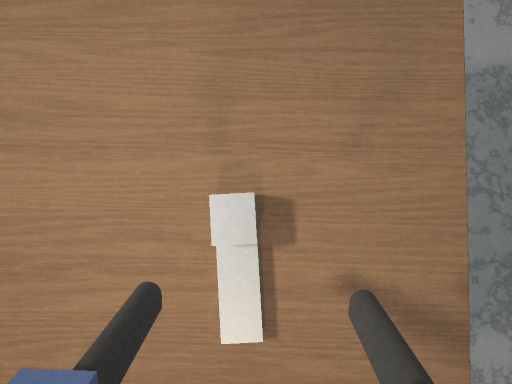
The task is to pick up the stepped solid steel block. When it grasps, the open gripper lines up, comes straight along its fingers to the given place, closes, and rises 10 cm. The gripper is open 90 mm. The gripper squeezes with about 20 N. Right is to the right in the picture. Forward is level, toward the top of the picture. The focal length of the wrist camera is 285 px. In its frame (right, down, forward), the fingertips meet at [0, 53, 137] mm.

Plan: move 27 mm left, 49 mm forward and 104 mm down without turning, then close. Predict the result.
It swings in the fingers, since they grip too far from its center of mass.

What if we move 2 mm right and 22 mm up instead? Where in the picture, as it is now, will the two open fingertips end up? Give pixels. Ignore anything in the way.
[149, 317] and [371, 325]

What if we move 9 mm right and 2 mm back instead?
[180, 302] and [367, 310]

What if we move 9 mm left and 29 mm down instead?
[163, 282] and [317, 288]

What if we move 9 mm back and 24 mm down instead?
[176, 301] and [335, 307]
